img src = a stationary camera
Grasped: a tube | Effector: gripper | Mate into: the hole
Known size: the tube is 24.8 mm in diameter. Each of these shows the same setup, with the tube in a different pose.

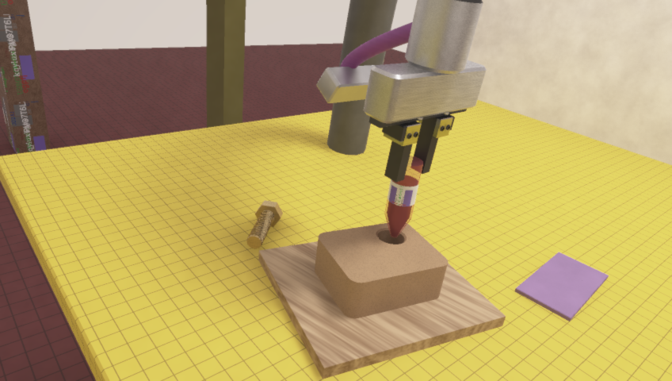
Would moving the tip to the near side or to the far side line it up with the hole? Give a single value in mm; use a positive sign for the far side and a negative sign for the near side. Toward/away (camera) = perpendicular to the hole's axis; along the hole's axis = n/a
0
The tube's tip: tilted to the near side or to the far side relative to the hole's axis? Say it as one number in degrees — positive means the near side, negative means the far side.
0.0
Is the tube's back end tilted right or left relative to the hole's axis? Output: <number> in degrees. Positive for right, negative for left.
0.0
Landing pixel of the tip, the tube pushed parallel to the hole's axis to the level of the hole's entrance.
(393, 236)
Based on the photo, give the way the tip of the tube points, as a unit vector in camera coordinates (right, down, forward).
[-0.11, 0.89, 0.44]

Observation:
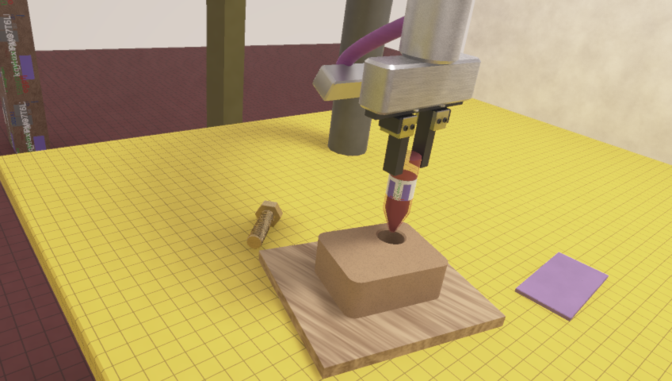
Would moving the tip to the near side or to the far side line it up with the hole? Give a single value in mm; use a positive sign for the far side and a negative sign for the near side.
0
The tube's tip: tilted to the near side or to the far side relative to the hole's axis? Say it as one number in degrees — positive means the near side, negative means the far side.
-0.3
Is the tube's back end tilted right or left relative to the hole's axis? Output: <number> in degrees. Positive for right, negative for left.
0.3
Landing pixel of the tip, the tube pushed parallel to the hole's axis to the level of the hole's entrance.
(391, 235)
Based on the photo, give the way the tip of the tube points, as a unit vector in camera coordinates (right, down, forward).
[-0.12, 0.89, 0.45]

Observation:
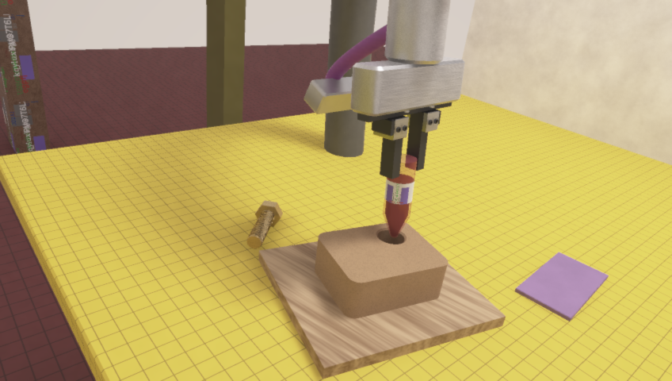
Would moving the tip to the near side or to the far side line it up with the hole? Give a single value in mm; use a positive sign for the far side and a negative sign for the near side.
0
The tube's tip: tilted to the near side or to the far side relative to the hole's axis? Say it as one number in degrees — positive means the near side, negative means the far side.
2.7
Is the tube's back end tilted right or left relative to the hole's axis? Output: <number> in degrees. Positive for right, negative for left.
-4.1
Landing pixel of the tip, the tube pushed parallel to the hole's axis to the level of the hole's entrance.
(393, 236)
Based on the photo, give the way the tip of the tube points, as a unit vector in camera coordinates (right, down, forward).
[-0.05, 0.92, 0.39]

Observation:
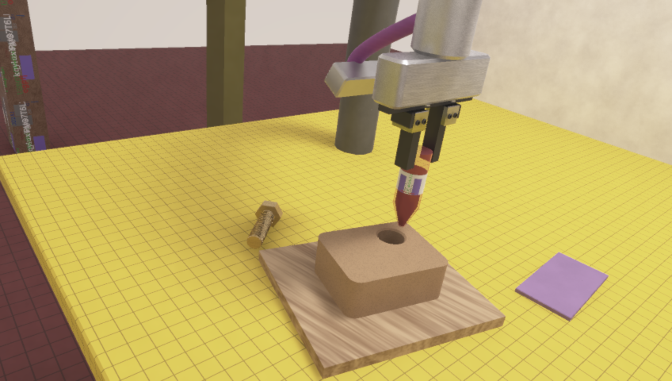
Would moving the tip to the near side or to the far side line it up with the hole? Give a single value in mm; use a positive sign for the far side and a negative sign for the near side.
-9
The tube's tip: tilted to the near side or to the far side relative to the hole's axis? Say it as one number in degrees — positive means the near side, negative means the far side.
1.6
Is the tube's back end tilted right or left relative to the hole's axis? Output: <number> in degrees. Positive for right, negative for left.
1.2
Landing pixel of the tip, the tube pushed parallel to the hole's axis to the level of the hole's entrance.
(399, 232)
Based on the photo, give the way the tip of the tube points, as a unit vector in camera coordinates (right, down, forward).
[-0.14, 0.90, 0.42]

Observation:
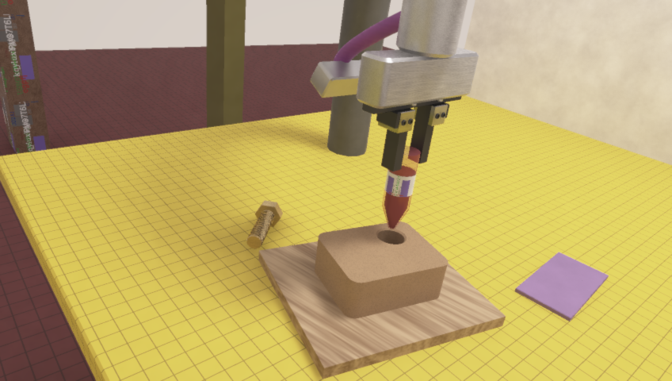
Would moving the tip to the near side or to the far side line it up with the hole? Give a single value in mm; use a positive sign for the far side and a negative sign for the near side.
2
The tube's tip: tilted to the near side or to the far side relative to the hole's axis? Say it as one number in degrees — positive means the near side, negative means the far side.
0.3
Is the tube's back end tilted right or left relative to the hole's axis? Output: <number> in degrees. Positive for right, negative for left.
-0.4
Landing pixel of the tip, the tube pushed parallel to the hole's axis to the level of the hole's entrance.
(389, 236)
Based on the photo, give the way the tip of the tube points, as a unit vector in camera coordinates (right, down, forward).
[-0.11, 0.89, 0.43]

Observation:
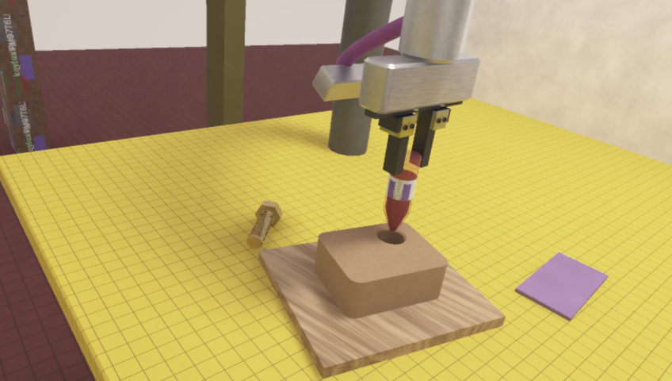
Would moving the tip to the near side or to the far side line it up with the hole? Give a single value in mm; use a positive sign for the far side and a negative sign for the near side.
0
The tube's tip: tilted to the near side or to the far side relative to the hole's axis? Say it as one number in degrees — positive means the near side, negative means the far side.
0.0
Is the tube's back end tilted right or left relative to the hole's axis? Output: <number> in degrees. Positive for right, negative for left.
0.0
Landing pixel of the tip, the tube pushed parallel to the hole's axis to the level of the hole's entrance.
(391, 235)
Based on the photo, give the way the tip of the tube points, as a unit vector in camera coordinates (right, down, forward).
[-0.11, 0.89, 0.44]

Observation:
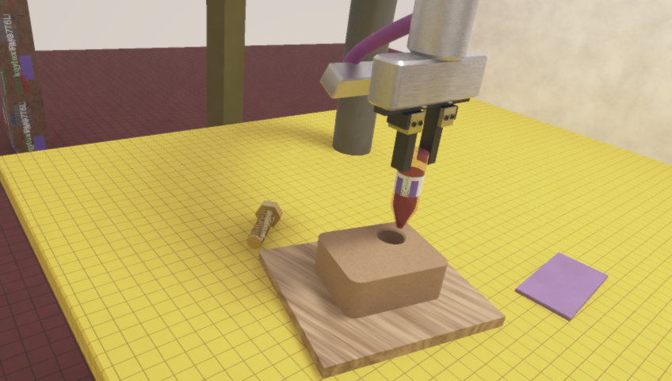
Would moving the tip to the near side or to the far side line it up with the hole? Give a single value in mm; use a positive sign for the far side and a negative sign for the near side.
-5
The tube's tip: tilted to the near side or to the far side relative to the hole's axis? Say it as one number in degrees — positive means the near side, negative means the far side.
0.0
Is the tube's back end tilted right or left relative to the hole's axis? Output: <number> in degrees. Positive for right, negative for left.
0.0
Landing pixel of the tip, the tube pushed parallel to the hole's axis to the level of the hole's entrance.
(398, 234)
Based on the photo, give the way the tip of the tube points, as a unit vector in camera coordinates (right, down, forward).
[-0.11, 0.89, 0.44]
